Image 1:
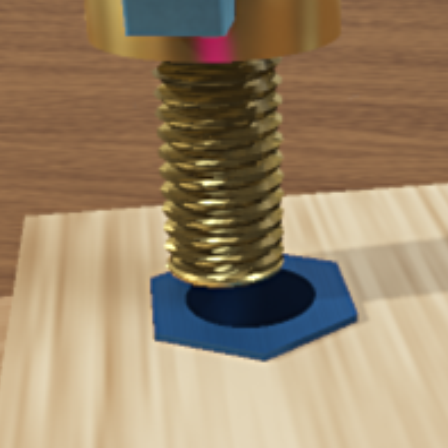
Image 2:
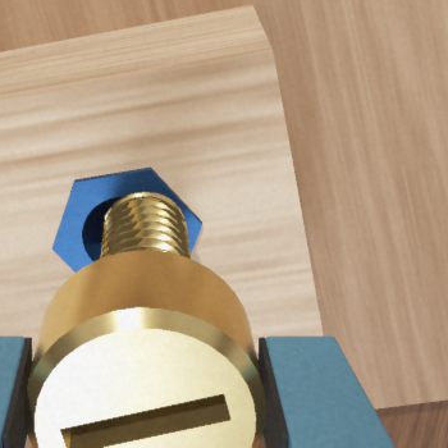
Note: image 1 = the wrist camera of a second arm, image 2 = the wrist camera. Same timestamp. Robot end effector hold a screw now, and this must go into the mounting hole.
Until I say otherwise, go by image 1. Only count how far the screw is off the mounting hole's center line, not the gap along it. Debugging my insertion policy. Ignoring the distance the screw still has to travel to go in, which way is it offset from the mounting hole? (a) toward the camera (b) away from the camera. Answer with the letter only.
b
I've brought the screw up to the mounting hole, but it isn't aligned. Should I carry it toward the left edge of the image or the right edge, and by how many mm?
The right edge, 3.0 mm
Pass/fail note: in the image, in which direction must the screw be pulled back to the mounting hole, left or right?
Right
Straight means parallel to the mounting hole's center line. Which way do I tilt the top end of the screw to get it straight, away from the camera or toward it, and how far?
Toward the camera, 3 degrees
